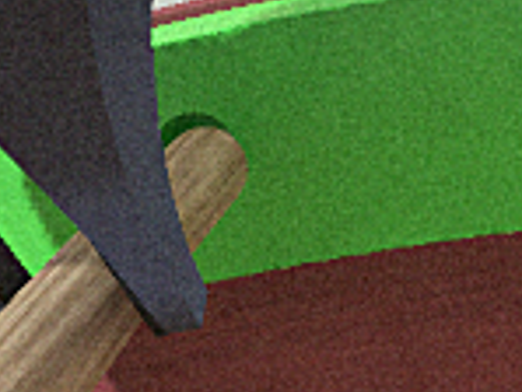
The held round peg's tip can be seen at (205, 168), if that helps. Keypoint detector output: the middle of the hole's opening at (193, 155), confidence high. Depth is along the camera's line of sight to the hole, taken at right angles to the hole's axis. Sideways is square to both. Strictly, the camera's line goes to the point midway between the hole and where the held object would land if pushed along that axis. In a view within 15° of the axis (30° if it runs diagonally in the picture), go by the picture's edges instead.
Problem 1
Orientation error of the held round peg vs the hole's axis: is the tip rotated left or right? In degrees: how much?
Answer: 4.6° right
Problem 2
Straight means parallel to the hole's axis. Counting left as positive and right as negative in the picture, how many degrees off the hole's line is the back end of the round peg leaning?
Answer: 4.6°
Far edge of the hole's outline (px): (169, 190)
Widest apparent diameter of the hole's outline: 87 px
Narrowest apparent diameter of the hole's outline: 84 px
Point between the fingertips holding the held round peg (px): (111, 330)
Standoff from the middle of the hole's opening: 7.9 mm
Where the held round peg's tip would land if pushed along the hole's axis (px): (218, 150)
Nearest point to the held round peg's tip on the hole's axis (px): (179, 174)
